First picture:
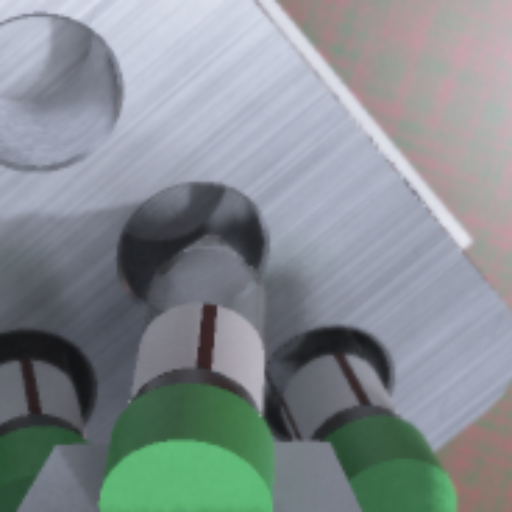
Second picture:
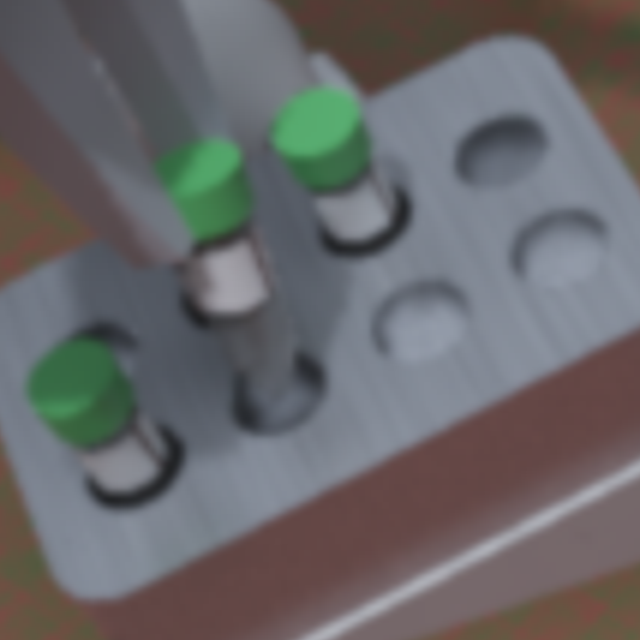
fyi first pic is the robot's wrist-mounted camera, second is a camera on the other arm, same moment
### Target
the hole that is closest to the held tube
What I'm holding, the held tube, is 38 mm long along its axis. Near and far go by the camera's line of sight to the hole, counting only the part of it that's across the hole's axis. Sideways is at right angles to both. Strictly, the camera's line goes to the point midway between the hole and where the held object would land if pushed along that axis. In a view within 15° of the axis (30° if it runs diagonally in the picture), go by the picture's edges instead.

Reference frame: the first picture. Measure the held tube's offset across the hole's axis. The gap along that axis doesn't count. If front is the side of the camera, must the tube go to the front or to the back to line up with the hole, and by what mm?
To the back, 0.9 mm.

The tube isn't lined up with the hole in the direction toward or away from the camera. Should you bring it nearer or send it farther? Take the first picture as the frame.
Farther

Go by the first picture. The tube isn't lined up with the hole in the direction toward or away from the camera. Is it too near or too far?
Too near

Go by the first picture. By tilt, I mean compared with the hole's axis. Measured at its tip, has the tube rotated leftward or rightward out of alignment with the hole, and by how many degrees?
Rightward, 15°

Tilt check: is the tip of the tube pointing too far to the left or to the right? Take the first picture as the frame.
right

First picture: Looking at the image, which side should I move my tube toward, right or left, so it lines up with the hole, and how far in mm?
Left, 1.9 mm

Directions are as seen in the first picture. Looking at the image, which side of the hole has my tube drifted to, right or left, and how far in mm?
Right, 1.9 mm
